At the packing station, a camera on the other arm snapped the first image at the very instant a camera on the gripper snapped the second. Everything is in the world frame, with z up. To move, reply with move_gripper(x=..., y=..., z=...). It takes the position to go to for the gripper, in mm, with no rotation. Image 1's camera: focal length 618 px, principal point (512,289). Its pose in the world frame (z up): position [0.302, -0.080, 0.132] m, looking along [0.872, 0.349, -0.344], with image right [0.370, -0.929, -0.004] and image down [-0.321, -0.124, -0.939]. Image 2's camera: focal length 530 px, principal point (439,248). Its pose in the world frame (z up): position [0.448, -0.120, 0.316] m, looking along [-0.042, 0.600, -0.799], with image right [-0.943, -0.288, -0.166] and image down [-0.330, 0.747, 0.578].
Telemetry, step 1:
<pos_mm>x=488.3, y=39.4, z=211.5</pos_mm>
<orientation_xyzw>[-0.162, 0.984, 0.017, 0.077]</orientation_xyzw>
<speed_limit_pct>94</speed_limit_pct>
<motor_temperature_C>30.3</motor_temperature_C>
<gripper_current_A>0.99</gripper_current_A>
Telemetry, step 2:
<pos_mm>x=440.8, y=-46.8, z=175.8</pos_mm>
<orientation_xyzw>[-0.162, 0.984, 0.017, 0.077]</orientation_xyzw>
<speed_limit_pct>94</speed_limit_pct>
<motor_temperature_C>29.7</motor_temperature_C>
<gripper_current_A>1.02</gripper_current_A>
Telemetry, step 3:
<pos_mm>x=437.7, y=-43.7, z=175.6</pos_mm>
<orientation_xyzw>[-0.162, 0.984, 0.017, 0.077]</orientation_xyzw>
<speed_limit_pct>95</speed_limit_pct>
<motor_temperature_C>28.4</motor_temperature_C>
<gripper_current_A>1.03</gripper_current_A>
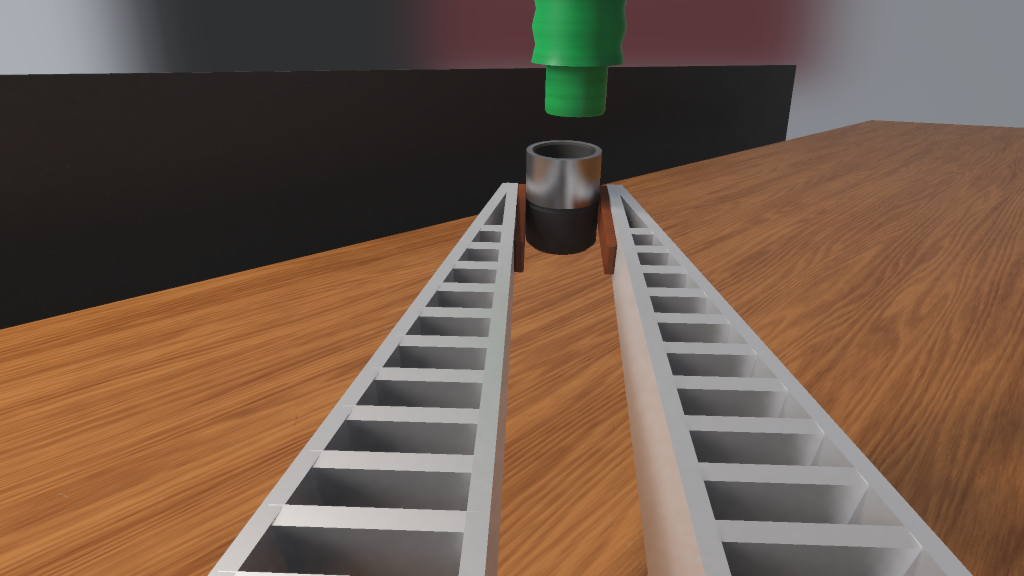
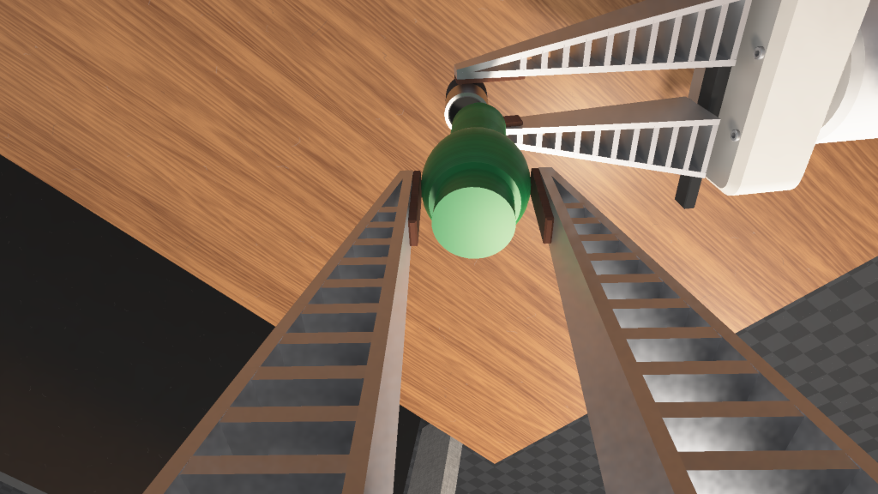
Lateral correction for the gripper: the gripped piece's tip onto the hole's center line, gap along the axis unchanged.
move_gripper(x=441.4, y=-40.4, z=176.2)
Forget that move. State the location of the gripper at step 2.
x=440.8, y=-46.8, z=175.8
